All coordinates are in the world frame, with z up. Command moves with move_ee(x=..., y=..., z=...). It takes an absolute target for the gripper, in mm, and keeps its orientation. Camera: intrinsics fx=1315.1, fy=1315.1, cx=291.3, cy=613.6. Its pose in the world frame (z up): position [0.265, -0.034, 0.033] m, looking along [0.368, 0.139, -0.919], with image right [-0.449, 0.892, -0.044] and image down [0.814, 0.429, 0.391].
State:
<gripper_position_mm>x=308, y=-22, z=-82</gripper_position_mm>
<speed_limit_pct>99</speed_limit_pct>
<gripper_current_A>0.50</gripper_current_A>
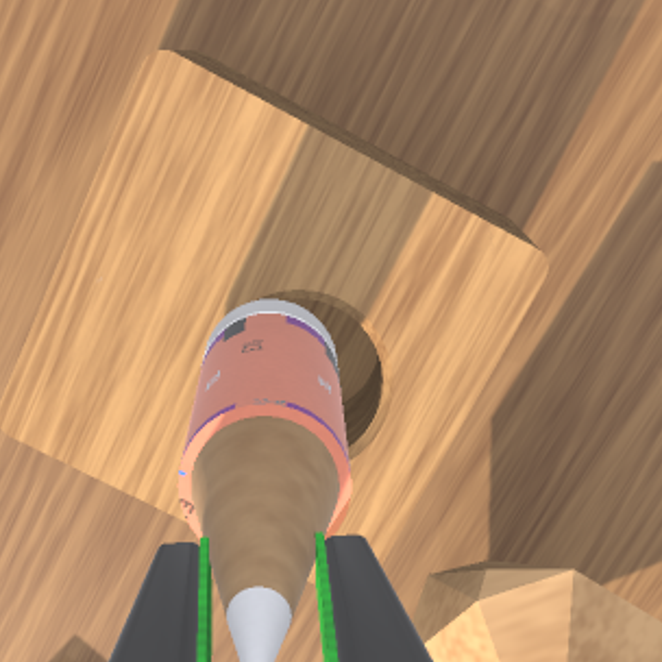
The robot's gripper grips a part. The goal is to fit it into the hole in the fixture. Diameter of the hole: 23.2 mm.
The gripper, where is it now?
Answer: x=308, y=-22, z=-82
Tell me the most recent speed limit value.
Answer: 99%
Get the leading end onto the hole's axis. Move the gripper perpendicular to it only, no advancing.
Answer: move_ee(x=309, y=-17, z=-82)
